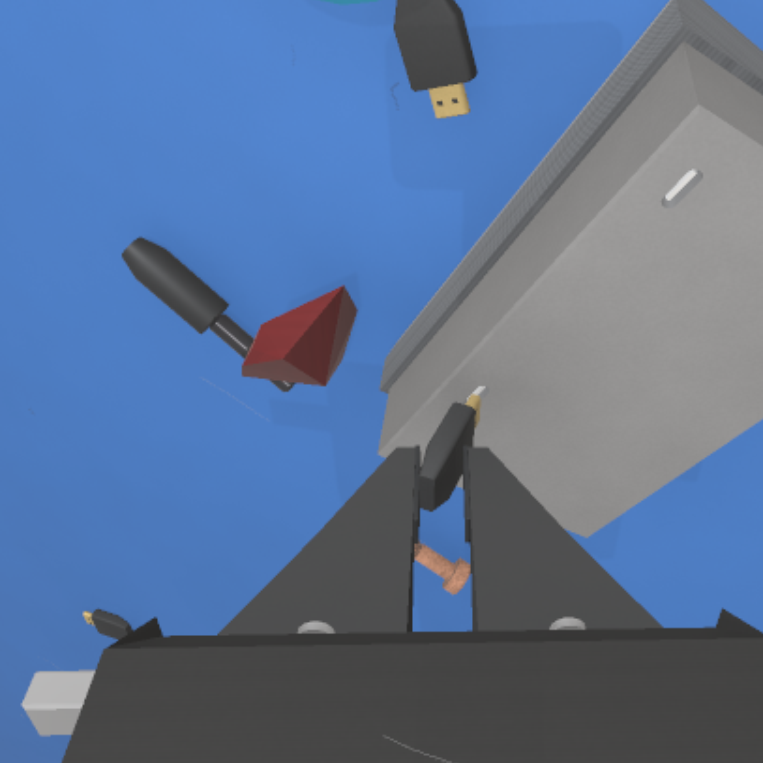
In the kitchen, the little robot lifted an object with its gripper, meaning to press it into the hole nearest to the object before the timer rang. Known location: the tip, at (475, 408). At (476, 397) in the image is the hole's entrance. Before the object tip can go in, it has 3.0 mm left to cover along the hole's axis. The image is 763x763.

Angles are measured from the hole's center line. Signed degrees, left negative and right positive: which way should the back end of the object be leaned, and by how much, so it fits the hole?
+17°
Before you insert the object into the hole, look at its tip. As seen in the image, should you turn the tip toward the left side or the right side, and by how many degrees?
The left side, 17 degrees
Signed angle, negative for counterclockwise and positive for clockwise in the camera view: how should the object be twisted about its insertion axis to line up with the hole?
30°
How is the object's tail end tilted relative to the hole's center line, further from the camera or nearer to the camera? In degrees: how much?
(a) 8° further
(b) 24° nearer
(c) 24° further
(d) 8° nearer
d
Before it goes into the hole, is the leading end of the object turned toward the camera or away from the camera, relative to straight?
away
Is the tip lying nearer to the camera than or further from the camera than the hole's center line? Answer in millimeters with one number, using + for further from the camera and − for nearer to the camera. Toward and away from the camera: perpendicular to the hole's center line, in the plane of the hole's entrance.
0
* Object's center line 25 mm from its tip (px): (429, 488)
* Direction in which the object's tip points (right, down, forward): [0.36, -0.57, 0.74]
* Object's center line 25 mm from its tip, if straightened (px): (466, 507)
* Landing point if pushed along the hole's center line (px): (476, 397)
